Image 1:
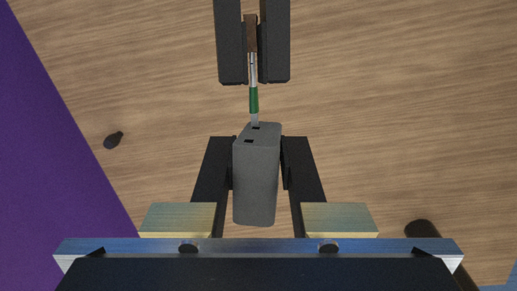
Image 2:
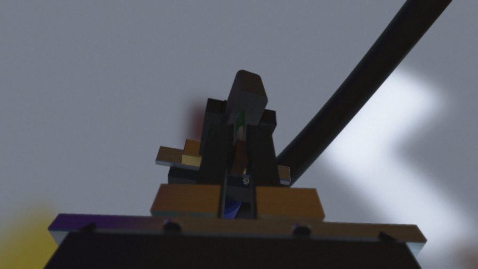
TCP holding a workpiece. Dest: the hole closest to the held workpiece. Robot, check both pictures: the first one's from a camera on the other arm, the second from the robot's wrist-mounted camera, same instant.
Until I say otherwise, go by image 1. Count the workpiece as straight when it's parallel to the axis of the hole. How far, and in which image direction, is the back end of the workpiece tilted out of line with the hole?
3.6° to the left
